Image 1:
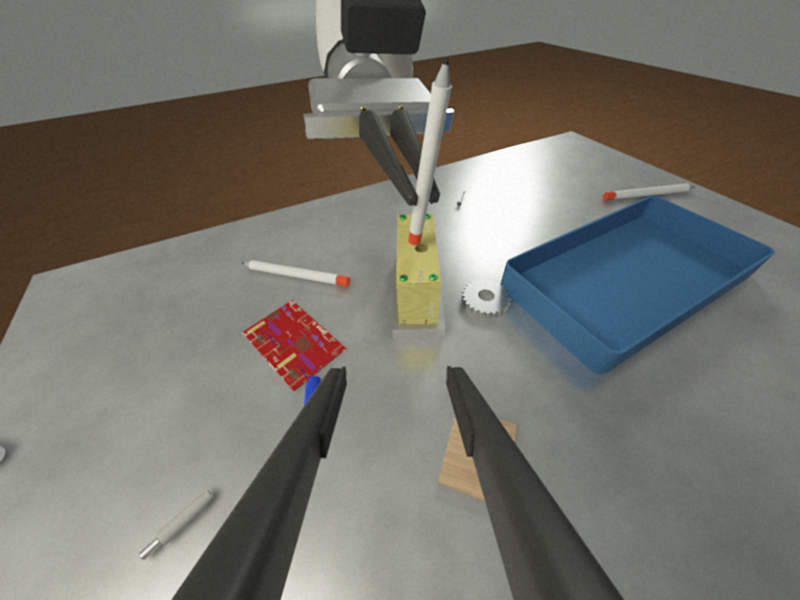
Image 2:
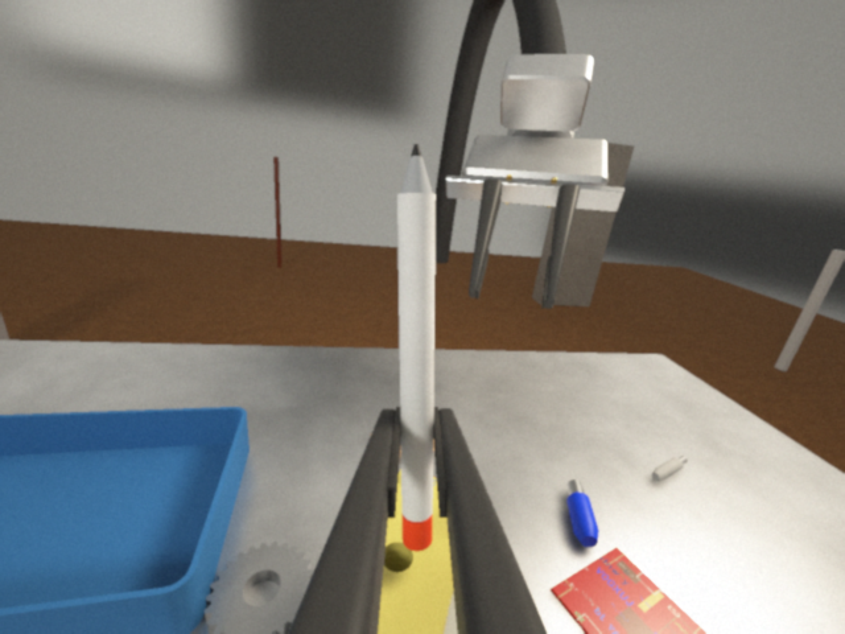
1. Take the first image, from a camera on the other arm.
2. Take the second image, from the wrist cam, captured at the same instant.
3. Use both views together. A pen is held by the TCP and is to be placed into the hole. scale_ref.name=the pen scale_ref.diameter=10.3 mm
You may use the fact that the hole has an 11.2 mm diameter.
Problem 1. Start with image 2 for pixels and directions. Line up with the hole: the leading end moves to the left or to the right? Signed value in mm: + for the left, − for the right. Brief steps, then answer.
Leading end at (417, 541), hole at (397, 556)
Gap along the axis ≈ 8.3 mm
Pushed straight in, it lands at (415, 557)
Its miss has a component of 17.7 px to the right
Scale that way ≈ 2.85 px/mm
Offset = 17.7 / 2.85 = 6.2 mm
Answer: +6.2

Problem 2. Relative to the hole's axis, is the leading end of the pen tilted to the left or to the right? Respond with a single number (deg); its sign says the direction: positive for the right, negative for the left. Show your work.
Leading end at (417, 541)
50 mm back along its center line: (417, 409)
If it were straight, that would be at (433, 421)
The difference has a component of 18.3 px to the left
At about 3.29 px/mm, that's 18.3 / 3.29 = 5.6 mm
Its upper end leans asin(5.6 / 50) = 6° that way, so its leading end points to the right
Answer: +6

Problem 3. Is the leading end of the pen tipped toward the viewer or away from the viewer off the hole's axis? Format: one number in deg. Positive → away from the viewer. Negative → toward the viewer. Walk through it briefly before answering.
Leading end at (417, 541)
50 mm back along its center line: (417, 409)
If it were straight, that would be at (433, 421)
The difference has a component of 11.8 px away from the viewer
At about 1.98 px/mm, that's 11.8 / 1.98 = 6.0 mm
Its upper end leans asin(6.0 / 50) = 7° that way, so its leading end points toward the viewer
Answer: -7
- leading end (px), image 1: (414, 242)
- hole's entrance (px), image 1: (421, 248)
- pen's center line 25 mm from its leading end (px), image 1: (418, 217)
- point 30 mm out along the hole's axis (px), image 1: (421, 217)
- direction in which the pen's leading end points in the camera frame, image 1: [-0.10, 0.61, 0.78]
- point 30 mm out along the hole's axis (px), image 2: (404, 492)
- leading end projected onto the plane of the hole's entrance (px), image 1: (414, 249)
